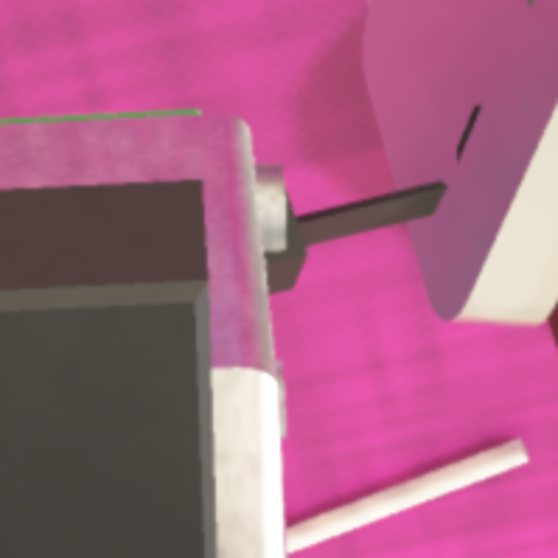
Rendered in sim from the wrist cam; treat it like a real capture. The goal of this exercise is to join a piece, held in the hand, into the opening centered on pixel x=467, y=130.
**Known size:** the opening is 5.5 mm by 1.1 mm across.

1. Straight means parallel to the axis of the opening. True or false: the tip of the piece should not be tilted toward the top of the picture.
True
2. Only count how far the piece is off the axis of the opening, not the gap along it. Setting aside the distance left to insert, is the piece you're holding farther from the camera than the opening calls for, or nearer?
Nearer
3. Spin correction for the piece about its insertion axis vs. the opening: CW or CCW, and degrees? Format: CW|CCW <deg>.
CCW 23
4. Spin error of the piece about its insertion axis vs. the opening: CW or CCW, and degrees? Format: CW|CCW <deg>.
CW 23
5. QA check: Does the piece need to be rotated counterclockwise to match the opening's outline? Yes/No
Yes
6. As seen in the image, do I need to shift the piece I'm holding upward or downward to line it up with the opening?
upward
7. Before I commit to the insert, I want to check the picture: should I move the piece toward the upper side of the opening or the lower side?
Move it toward the upper side in the picture.
